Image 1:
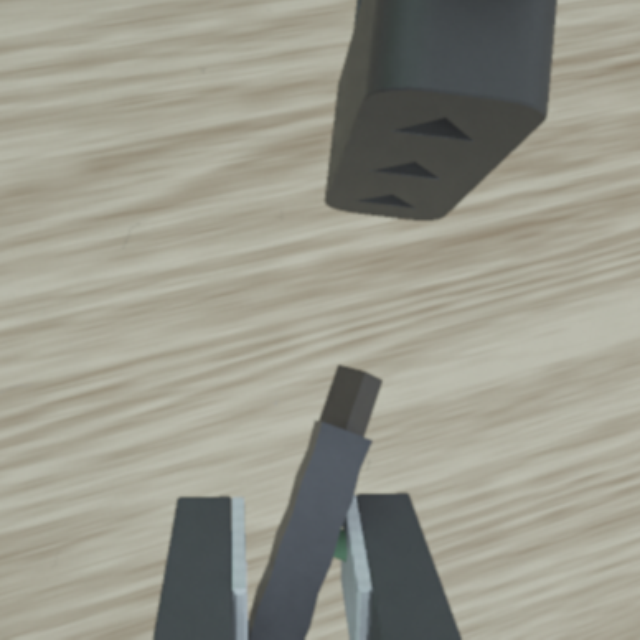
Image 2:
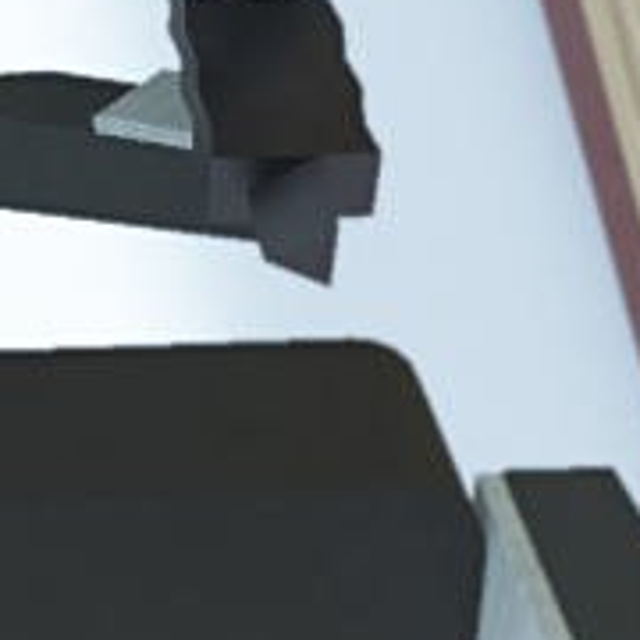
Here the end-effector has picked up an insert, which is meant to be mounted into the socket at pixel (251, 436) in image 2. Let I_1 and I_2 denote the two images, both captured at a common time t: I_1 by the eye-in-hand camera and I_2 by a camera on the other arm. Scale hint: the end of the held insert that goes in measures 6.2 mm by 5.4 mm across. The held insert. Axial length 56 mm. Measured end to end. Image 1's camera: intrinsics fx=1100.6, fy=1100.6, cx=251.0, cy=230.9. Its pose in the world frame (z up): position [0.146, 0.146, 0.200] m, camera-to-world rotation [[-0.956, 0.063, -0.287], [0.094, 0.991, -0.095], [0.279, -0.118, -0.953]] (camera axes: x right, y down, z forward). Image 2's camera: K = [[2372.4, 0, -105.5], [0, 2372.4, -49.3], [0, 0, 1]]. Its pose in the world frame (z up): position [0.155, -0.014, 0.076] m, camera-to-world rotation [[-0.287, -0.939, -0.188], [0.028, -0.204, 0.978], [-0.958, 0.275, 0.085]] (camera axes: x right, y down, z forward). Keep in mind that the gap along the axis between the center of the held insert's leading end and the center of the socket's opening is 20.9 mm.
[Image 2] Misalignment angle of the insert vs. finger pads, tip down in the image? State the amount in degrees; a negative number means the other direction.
21
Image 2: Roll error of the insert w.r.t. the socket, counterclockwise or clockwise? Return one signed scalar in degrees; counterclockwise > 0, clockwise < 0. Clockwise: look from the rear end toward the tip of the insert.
-1
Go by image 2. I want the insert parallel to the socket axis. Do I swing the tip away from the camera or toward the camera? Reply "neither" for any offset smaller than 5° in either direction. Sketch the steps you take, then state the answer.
Tip at (311, 260)
30 mm back along its center line: (248, 6)
If it were straight, that would be at (241, 72)
The difference has a component of 64.6 px toward the camera
At about 10.53 px/mm, that's 64.6 / 10.53 = 6.1 mm
Its rear end leans asin(6.1 / 30) = 12° that way, so its tip points away from the camera
Answer: toward
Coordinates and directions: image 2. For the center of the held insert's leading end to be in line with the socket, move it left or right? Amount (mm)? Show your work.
Tip at (311, 260), socket at (251, 436)
Gap along the axis ≈ 20.9 mm
Pushed straight in, it lands at (375, 431)
Its miss has a component of 119.8 px right
Scale that way ≈ 15.49 px/mm
Offset = 119.8 / 15.49 = 7.7 mm
Answer: 7.7 mm left
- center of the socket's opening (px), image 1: (387, 201)
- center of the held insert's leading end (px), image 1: (362, 371)
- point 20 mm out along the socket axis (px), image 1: (370, 362)
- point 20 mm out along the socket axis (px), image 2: (202, 271)
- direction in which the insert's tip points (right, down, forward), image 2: [0.03, 0.60, -0.80]
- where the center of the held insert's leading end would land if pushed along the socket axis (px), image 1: (379, 213)
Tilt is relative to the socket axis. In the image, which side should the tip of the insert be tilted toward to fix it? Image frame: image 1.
Left
